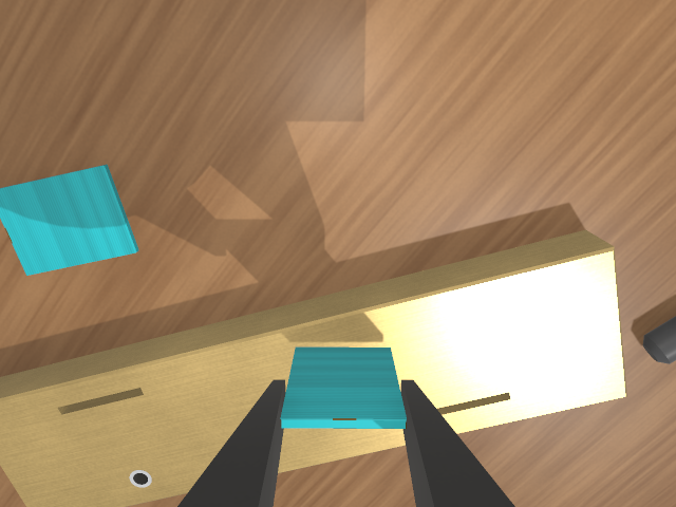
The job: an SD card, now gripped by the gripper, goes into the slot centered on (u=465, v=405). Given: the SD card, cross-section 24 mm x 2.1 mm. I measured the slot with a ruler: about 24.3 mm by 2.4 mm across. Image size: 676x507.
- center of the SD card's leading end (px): (342, 350)
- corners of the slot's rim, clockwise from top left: (420, 412), (509, 392), (510, 399), (422, 419)
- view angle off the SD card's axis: 25 degrees
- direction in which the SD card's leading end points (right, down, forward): [0.01, -0.26, 0.97]
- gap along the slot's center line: 3.2 mm
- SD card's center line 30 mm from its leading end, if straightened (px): (344, 429)
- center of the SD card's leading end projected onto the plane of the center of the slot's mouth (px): (342, 344)
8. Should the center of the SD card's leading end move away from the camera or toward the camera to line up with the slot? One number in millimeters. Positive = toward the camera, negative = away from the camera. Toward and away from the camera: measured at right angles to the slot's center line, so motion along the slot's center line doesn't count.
-26.5
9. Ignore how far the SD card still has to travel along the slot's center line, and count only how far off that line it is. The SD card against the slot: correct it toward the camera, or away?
away
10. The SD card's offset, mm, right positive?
-27.9 mm
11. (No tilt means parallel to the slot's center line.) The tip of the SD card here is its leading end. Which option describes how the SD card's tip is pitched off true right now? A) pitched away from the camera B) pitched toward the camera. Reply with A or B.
A
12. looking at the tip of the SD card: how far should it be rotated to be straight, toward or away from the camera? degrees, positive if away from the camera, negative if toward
-5°
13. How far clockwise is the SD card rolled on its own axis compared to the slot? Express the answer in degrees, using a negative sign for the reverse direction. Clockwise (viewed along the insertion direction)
15
